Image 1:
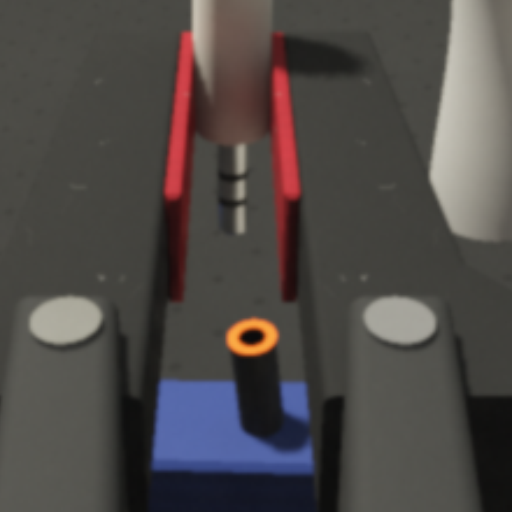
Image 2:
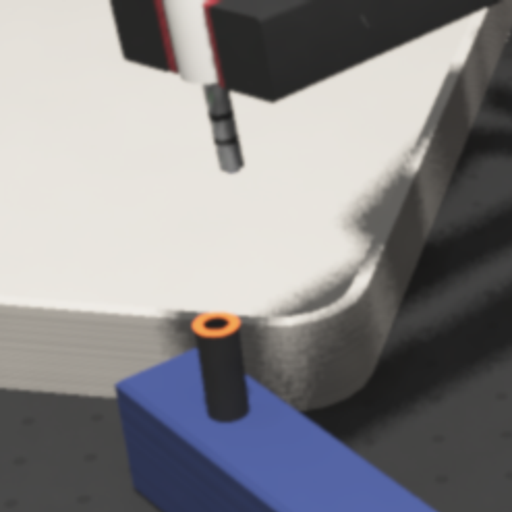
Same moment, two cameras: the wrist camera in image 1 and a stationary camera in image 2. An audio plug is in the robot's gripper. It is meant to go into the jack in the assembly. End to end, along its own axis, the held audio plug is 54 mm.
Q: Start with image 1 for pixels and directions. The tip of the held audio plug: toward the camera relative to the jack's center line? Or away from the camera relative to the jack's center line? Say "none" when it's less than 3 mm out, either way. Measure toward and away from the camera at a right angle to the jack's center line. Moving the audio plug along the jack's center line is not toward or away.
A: Toward

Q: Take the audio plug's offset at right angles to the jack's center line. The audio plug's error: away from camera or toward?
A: Toward the camera.

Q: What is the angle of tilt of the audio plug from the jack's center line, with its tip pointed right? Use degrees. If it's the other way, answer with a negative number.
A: -6

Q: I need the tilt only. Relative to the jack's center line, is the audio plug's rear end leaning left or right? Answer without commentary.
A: Right
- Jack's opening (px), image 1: (252, 337)
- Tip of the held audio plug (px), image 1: (232, 229)
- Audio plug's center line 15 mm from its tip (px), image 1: (232, 119)
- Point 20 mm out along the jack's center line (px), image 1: (237, 213)
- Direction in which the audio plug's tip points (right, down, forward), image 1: [0.00, 0.91, 0.41]
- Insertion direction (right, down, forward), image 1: [0.10, 0.90, 0.42]
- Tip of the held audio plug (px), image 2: (232, 170)
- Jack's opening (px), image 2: (216, 324)
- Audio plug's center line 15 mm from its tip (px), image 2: (210, 64)
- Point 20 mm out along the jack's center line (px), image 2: (198, 197)
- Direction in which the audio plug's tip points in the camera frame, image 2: [0.08, 0.78, 0.61]
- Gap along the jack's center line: 21.9 mm
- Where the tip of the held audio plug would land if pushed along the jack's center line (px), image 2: (250, 307)
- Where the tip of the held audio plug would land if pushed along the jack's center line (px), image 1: (249, 369)

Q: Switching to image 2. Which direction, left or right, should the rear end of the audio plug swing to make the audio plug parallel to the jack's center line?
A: Right

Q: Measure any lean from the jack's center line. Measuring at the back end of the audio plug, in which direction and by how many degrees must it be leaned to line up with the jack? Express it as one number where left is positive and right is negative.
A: -4°
